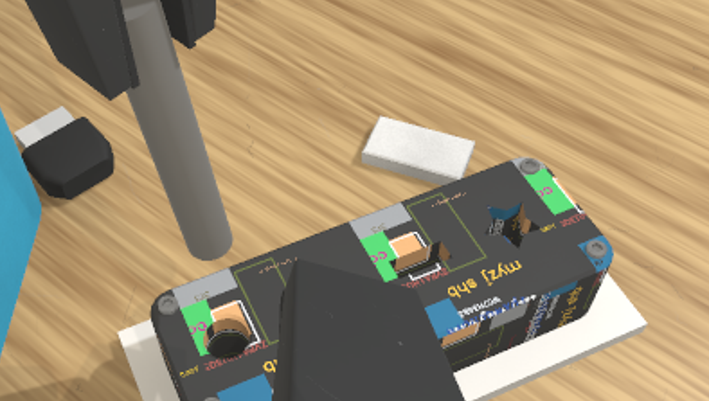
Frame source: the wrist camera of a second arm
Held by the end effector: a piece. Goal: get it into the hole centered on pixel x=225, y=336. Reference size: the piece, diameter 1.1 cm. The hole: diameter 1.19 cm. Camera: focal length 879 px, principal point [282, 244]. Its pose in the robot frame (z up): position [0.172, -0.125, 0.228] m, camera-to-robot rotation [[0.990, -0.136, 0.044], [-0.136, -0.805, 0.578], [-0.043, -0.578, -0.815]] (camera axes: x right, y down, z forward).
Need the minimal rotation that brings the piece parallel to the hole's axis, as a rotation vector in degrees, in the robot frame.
[-2, 5, 0]
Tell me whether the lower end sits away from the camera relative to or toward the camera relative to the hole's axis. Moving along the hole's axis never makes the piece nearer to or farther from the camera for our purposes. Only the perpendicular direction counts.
away
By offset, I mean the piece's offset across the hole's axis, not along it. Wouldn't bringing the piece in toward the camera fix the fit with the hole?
Yes
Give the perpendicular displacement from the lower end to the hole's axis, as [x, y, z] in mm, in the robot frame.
[0.1, -10.0, 0.0]
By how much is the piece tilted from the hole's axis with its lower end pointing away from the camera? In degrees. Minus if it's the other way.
1.9
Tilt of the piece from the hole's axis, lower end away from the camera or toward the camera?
away
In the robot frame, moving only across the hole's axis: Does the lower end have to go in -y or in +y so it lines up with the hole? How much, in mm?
-y, 10 mm
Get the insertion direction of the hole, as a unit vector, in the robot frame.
[0.00, 0.00, -1.00]
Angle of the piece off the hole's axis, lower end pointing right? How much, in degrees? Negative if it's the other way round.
4.9
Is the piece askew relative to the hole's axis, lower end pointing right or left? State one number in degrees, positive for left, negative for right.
-4.9
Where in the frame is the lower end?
[209, 241]
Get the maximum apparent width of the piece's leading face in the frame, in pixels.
47 px
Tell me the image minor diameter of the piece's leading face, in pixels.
38 px
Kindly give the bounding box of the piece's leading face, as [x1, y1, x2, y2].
[187, 221, 232, 260]
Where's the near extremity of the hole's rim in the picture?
[229, 356]
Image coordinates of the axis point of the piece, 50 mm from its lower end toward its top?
[159, 98]
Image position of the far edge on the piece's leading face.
[206, 222]
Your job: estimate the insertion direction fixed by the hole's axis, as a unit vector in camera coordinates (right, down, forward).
[0.04, 0.58, 0.81]
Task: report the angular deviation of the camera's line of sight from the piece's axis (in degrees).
34.7°
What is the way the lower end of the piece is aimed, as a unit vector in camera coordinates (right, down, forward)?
[0.12, 0.53, 0.84]
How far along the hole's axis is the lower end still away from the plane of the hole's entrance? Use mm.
28 mm
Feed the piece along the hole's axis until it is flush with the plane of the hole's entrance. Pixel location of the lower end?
[221, 303]
